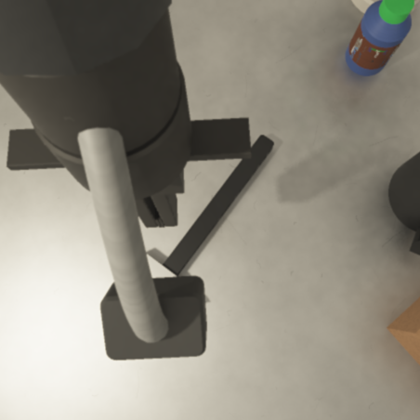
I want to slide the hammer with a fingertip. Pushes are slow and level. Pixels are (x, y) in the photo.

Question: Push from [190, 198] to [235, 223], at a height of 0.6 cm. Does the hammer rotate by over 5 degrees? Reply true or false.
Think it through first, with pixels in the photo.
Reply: In the photo, it goes mostly right.
The center of mass is at [169, 267].
The push's line passes above the center of mass.
Pushing right, above the center of mass, turns it clockwise.
Answer: true
